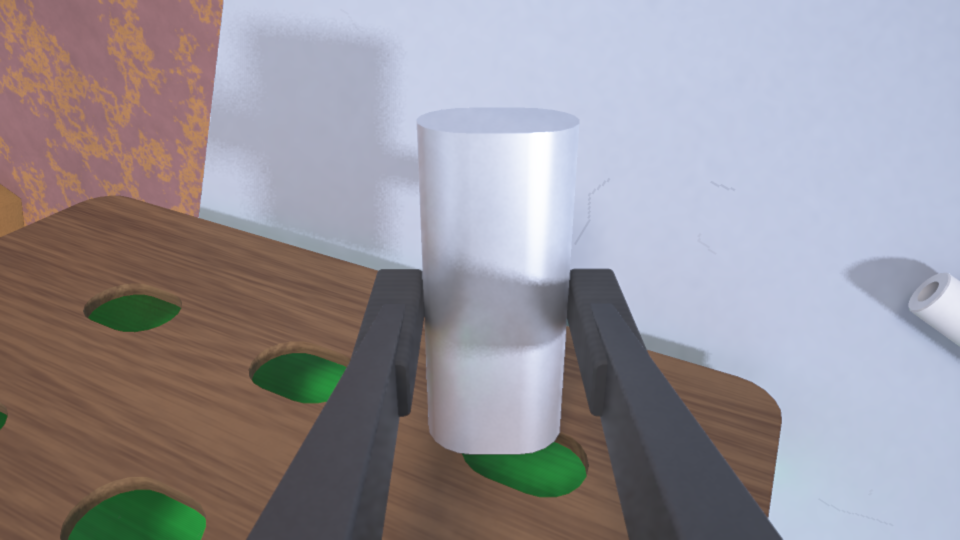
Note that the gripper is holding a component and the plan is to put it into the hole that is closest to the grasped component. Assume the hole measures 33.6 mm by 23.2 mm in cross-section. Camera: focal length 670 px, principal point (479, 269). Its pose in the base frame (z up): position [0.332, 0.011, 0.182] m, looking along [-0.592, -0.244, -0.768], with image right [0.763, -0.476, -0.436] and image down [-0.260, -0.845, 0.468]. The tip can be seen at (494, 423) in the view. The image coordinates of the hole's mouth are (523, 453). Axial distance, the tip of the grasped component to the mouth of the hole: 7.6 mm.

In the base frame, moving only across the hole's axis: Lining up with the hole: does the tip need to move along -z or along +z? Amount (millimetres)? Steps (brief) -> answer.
Move right ≈ 8.1 mm, along [0.78, -0.51, -0.36]
Move to the far side ≈ -2.2 mm, along [-0.30, 0.20, -0.93]
z: 8.1 × -0.36 + -2.2 × -0.93 = -0.9 mm
Final answer: -z, 0.9 mm
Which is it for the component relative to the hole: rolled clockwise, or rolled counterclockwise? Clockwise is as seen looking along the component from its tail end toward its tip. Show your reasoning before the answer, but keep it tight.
Across its tip, its midline runs from (429, 423) to (558, 423)
Matched to the hole, that would run from (437, 406) to (555, 442)
So it's rolled about 26° counterclockwise
Final answer: Counterclockwise
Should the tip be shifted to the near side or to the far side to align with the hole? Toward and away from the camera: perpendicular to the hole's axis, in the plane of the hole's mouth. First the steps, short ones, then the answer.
Tip at (494, 423), hole at (523, 453)
Gap along the axis ≈ 7.6 mm
Pushed straight in, it lands at (493, 444)
Its miss has a component of 6.3 px to the far side
Scale that way ≈ 2.91 px/mm
Offset = 6.3 / 2.91 = 2.2 mm
Final answer: Near side
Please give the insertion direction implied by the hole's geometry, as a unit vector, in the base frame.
[-0.55, -0.83, 0.00]
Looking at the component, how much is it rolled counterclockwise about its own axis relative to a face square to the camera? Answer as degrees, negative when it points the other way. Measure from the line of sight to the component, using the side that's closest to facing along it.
2
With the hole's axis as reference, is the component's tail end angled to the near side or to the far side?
Far side
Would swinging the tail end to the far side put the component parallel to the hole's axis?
No
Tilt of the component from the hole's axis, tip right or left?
Right
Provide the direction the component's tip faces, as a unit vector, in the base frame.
[-0.49, -0.87, 0.09]
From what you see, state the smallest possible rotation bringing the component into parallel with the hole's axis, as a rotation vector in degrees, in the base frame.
[4, -3, -4]
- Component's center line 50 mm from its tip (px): (496, 242)
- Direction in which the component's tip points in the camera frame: [0.00, 0.90, 0.43]
